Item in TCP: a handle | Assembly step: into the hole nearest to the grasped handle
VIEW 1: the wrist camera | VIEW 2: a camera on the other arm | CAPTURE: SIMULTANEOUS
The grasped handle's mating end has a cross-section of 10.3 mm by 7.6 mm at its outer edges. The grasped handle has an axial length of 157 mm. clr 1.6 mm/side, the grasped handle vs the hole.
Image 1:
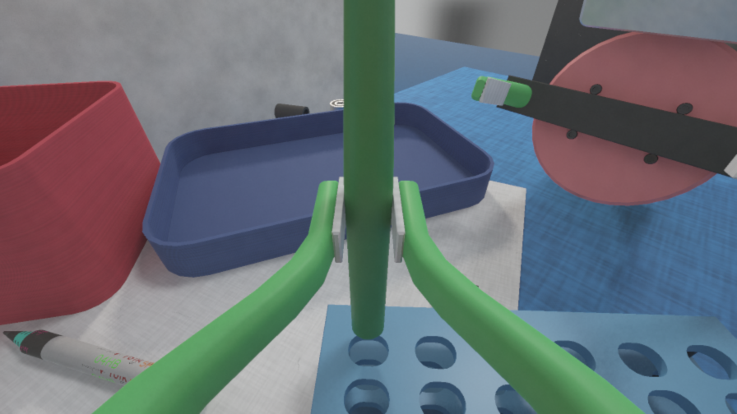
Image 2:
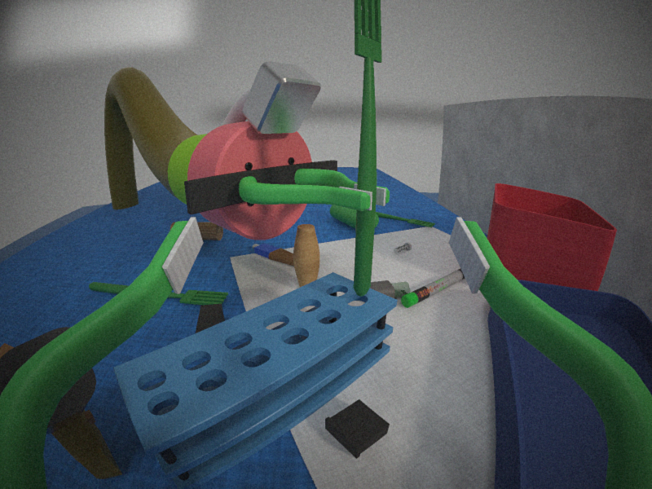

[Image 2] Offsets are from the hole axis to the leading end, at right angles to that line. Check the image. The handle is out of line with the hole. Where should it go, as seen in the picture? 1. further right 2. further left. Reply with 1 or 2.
2
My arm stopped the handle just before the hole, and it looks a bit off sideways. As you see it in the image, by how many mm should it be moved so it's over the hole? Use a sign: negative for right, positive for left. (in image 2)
+2.5 mm
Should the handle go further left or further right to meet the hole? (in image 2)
left
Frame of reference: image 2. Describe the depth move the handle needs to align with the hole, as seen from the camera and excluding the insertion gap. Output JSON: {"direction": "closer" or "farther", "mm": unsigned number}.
{"direction": "farther", "mm": 1.6}
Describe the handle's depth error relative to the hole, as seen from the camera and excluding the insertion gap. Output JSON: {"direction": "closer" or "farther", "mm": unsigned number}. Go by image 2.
{"direction": "closer", "mm": 1.6}
